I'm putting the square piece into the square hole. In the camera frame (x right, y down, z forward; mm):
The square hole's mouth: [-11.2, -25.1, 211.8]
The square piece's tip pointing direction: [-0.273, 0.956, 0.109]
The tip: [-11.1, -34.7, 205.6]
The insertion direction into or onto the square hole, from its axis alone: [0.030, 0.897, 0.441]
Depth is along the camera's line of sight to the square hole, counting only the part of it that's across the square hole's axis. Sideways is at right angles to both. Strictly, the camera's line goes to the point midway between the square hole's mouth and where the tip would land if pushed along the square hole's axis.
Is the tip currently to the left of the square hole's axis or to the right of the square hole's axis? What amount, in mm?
Right, 0.4 mm
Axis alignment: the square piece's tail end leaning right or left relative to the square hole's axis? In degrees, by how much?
Right, 18.7 degrees
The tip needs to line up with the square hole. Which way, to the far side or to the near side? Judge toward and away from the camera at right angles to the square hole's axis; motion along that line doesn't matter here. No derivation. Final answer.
Far side
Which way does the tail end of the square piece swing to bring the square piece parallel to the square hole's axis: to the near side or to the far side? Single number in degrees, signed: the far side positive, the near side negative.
-18.7
